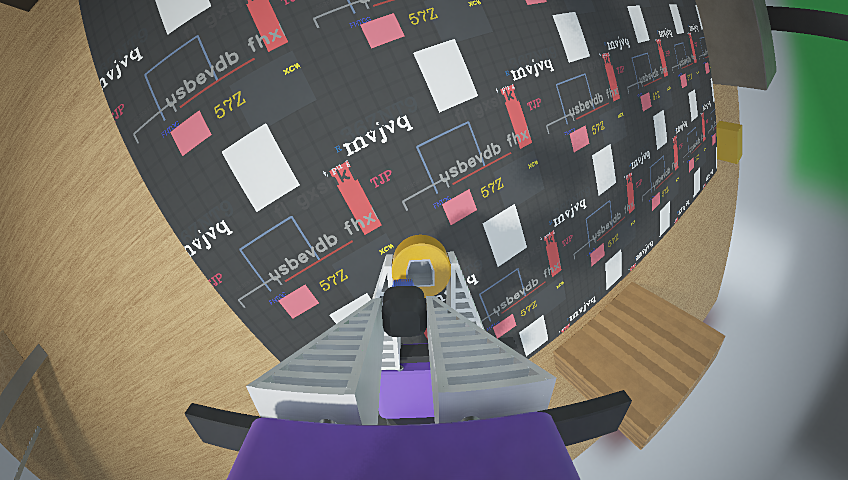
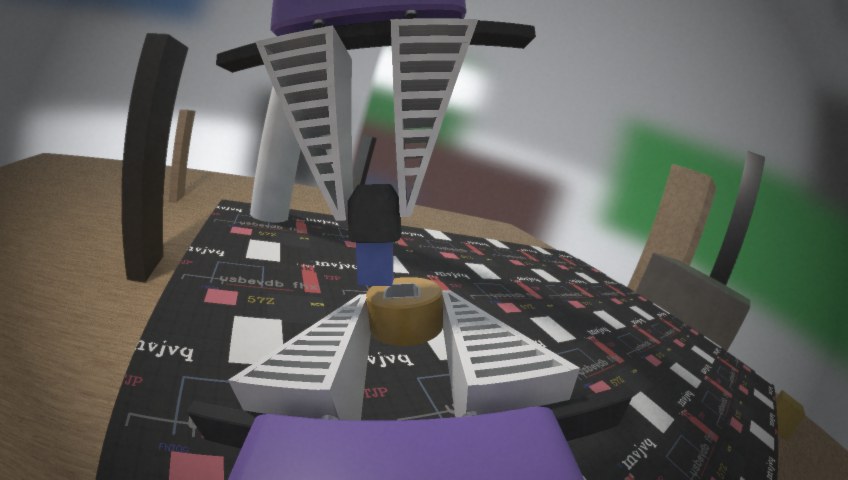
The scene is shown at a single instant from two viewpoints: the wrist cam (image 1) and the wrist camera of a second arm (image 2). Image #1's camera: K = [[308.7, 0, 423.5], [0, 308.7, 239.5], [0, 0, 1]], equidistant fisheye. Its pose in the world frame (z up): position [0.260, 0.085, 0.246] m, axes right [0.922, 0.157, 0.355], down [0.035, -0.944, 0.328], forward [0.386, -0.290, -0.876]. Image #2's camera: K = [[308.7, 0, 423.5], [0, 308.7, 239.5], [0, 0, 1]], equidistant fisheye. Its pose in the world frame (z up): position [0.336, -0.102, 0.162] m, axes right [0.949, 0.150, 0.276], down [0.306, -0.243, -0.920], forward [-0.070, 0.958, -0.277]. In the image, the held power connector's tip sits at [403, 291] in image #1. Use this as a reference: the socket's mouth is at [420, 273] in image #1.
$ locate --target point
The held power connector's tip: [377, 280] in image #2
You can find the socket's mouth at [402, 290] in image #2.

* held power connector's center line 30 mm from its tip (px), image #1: [404, 315]
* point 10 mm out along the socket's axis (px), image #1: [420, 281]
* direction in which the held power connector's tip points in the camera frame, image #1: [-0.08, -0.21, 0.97]
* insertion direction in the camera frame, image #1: [-0.04, -0.29, 0.96]
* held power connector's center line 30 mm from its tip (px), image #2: [375, 206]
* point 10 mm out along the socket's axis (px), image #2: [400, 268]
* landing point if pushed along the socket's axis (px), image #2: [378, 297]
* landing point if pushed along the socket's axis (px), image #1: [403, 285]
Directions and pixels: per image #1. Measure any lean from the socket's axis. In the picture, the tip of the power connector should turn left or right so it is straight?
right
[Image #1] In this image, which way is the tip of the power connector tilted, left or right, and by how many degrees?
Left, 2 degrees
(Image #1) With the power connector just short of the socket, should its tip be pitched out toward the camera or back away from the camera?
Out toward the camera
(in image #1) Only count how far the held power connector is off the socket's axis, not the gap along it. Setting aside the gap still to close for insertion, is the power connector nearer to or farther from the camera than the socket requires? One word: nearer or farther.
farther
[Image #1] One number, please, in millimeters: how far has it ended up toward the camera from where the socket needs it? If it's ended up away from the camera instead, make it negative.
-7.1 mm
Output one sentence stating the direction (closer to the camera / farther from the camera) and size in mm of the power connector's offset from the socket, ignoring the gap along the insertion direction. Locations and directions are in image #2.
The power connector is 5.8 mm closer to the camera.
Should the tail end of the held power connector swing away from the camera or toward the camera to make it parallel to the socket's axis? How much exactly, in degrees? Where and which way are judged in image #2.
toward, 4 degrees
